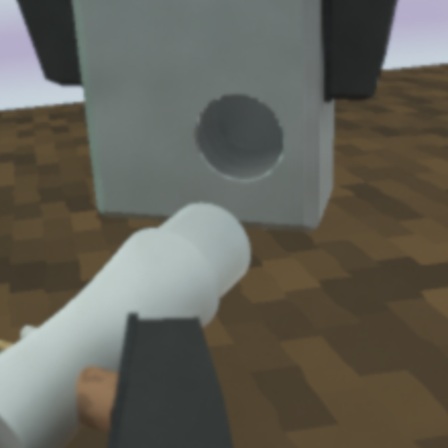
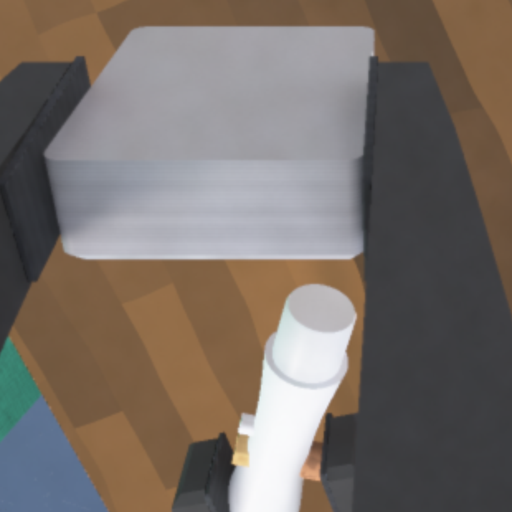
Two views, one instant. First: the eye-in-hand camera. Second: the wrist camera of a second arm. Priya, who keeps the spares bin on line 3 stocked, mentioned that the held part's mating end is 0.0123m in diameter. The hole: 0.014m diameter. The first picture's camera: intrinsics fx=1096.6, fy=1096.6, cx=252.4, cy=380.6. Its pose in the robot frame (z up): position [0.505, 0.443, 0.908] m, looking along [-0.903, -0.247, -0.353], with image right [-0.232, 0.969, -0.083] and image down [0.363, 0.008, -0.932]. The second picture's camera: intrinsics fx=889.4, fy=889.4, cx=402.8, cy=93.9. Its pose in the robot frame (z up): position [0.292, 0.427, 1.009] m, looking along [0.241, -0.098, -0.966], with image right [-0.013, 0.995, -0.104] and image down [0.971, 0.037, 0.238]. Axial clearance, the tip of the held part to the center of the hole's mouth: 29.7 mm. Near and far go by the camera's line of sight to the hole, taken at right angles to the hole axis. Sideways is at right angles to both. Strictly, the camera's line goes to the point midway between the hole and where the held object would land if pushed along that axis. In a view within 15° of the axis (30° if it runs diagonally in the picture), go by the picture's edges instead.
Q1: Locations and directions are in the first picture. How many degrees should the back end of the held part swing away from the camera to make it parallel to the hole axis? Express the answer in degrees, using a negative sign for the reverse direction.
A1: -9

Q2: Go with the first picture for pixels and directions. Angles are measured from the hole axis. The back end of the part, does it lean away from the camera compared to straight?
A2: Yes

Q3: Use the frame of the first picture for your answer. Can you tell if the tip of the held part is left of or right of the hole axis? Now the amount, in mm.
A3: 4.2 mm right

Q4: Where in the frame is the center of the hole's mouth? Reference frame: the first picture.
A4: (239, 138)

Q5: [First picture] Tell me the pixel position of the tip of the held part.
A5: (212, 242)

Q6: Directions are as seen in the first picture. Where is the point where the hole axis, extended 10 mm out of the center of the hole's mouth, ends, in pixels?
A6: (224, 164)

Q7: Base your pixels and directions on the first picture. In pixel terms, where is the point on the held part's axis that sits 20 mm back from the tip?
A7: (132, 312)

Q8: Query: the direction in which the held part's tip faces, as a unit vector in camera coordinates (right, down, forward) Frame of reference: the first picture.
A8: [0.47, -0.52, 0.71]

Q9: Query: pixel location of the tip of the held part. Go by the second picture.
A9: (321, 307)

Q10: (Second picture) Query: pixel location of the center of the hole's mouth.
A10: (291, 166)

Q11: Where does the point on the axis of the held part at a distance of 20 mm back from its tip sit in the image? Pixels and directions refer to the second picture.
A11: (296, 390)

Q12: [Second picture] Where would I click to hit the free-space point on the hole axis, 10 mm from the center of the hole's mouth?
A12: (294, 221)

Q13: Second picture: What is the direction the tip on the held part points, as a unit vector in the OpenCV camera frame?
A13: [0.27, -0.85, -0.45]

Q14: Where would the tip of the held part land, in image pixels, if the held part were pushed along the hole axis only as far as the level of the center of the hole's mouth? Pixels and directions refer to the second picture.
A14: (313, 156)

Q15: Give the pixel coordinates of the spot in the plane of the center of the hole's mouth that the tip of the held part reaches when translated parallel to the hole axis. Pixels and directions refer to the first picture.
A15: (259, 157)

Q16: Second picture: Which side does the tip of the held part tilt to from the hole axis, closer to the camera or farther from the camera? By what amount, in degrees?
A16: 3° closer

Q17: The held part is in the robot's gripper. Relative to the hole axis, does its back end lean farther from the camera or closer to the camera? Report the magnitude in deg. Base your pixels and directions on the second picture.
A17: 3° farther
